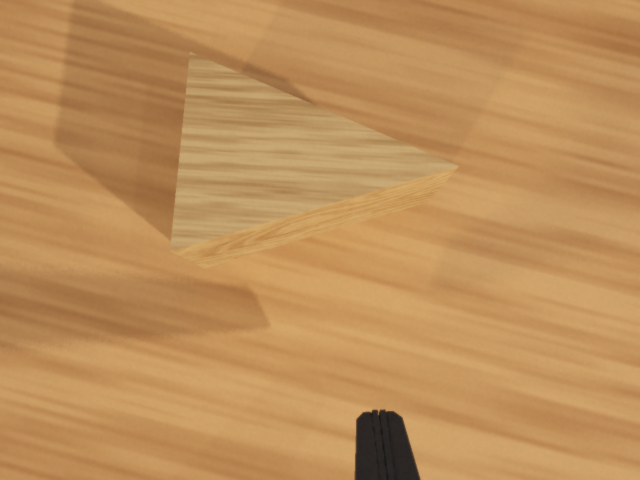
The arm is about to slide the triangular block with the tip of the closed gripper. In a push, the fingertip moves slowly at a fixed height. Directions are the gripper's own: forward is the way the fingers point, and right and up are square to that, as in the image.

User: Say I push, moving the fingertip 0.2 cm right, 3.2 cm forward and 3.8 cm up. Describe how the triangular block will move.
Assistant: It slides, and turns counterclockwise by about 20° (seen from above).

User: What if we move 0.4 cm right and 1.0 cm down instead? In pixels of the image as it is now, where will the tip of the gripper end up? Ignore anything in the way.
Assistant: (399, 458)
